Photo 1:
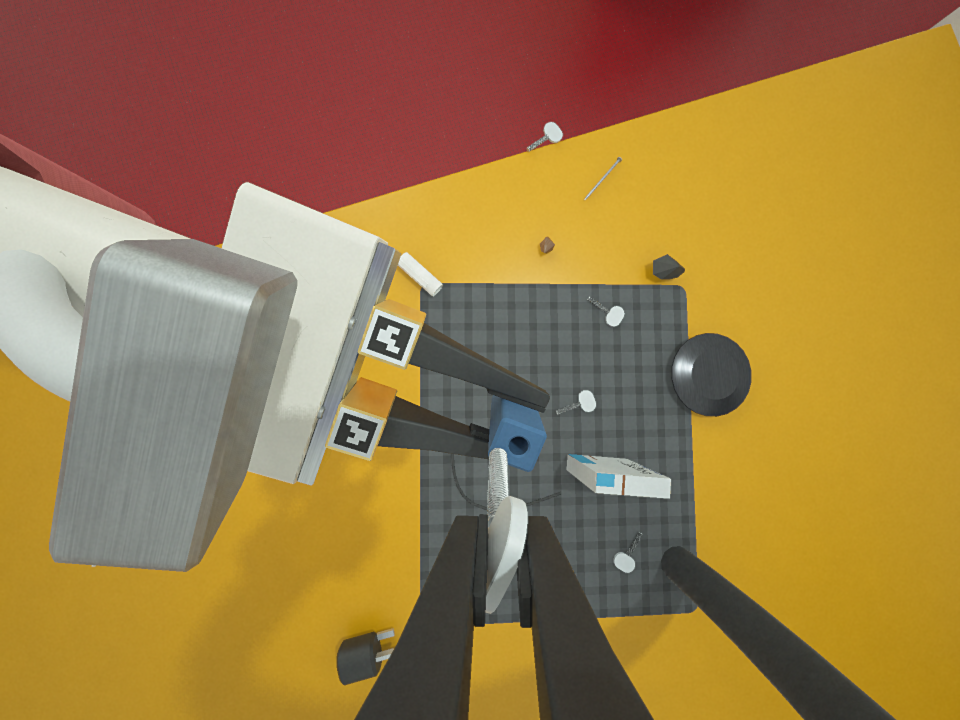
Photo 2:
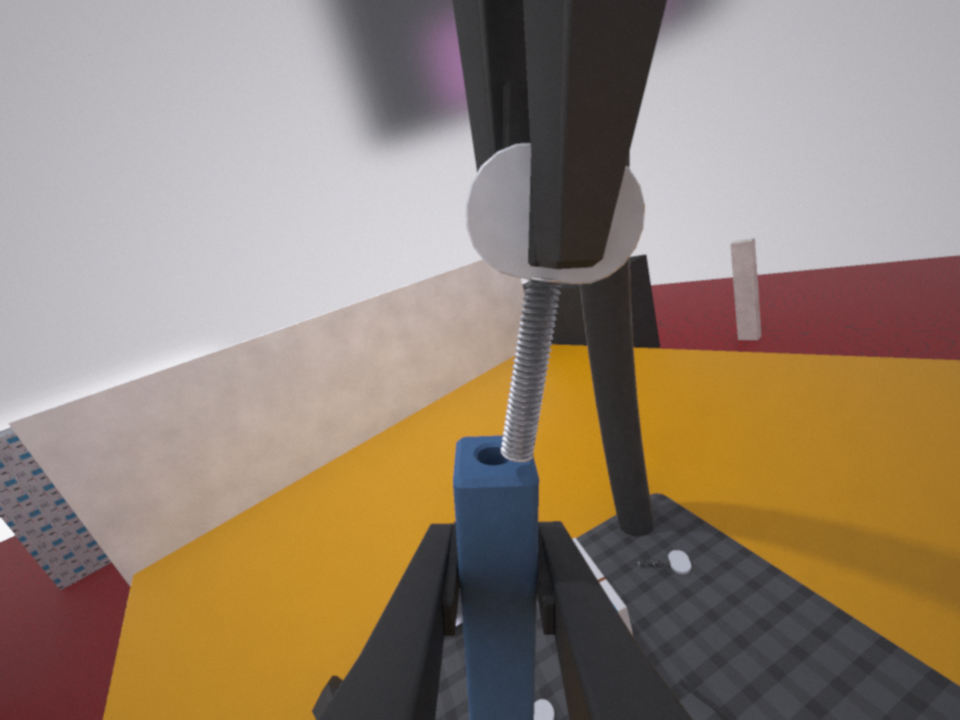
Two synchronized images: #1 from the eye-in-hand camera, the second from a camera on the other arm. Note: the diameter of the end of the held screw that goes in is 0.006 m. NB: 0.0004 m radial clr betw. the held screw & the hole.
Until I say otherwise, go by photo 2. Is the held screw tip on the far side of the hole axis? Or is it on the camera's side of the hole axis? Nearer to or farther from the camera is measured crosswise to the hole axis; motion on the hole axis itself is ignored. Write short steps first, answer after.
Photo 2: tip at (516, 454), hole at (493, 453)
Photo 1: tip at (498, 455), hole at (518, 446)
Let g be the gap along the axis, d the offset away from photo 2's camera, and s the offset to the right in photo 2
s ≈ 4.4 mm
In photo 2 it looks -0.2 mm out along the axis: 0.83 g + 0.55 d - 0.02 s = -0.2
In photo 1 it looks -7.1 mm across the axis (right is positive): 0.84 d - 0.54 s = -7.1
Solving: g = 3.6 mm, d = -5.6 mm
Answer: camera's side
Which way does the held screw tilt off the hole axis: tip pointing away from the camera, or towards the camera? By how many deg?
4° towards
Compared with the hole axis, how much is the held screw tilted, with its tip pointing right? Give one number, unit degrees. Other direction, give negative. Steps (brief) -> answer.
Tip at (516, 454)
30 mm back along its center line: (542, 286)
If it were straight, that would be at (516, 286)
The difference has a component of 27.2 px right
At about 6.45 px/mm, that's 27.2 / 6.45 = 4.2 mm
Its back end leans asin(4.2 / 30) = 8° that way, so its tip points left
Answer: -8
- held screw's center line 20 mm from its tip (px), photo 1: (498, 494)
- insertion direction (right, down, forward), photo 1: [0.05, -0.17, 0.99]
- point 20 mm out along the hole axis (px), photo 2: (491, 358)
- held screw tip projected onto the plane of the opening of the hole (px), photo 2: (516, 470)
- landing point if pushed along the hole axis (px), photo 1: (498, 450)
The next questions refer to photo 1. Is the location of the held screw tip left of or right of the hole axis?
left
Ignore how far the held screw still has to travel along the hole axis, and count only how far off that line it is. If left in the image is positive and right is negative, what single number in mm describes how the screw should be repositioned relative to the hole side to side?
-7.1 mm
